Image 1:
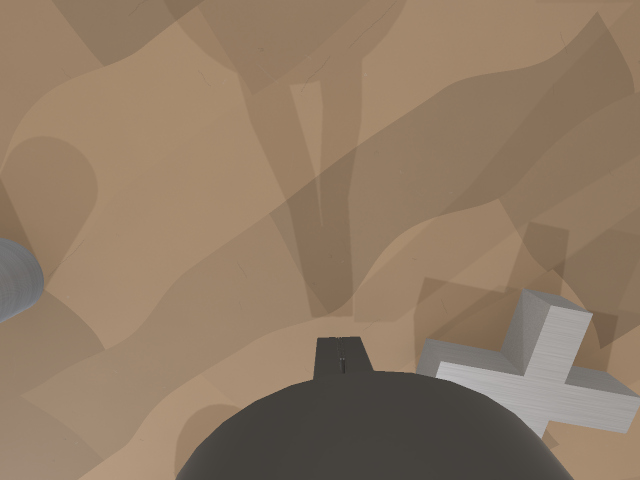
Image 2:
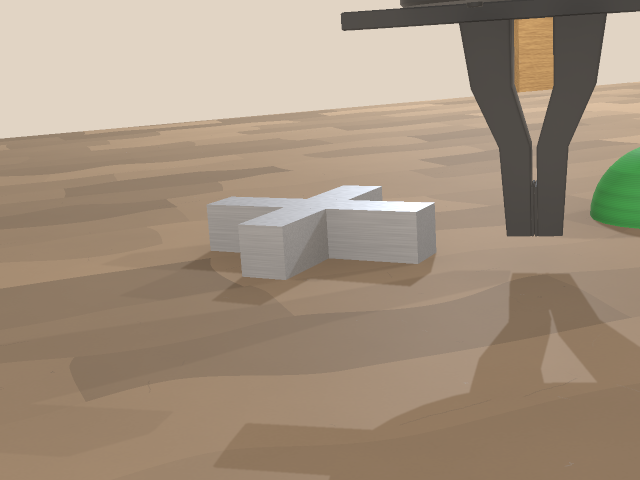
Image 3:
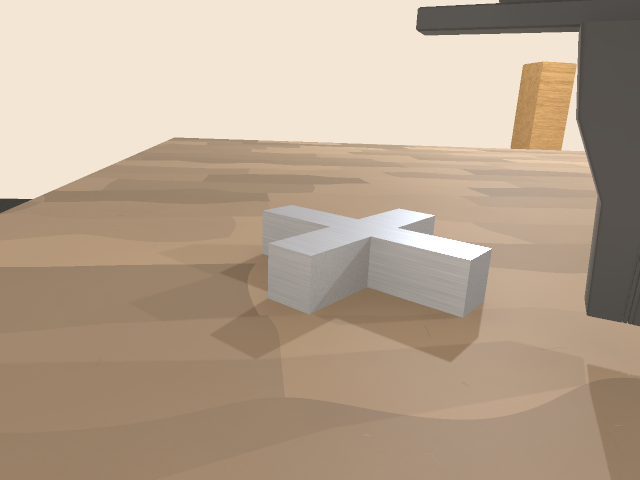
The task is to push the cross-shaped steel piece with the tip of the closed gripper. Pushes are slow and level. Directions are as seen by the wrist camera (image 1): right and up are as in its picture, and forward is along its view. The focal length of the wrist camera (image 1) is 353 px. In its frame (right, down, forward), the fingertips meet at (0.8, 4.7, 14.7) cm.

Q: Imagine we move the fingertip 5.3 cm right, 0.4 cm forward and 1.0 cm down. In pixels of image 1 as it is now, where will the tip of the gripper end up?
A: (463, 374)

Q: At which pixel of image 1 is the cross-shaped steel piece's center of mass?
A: (523, 384)

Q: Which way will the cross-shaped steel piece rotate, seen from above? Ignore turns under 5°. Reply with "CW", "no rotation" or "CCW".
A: no rotation

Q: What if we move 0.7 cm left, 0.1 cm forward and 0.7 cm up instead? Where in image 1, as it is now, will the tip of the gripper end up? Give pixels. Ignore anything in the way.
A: (321, 334)

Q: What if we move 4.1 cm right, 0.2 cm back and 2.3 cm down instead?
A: (439, 409)

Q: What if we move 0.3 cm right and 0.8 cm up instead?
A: (345, 332)

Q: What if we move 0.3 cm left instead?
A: (332, 351)

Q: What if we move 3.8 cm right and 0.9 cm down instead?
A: (429, 374)
